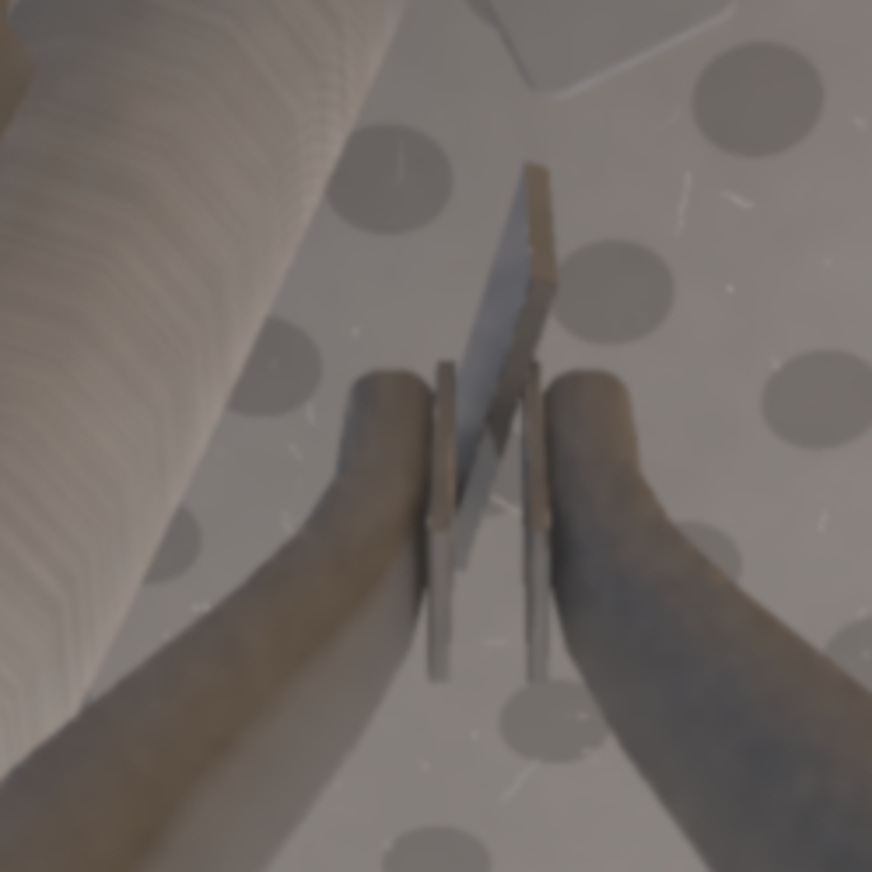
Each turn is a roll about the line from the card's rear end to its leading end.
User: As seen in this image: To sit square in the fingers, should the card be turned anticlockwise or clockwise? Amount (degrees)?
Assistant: Anticlockwise, 17°
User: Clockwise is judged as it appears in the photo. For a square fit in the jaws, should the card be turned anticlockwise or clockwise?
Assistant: Anticlockwise
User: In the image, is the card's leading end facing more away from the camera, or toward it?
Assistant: Away
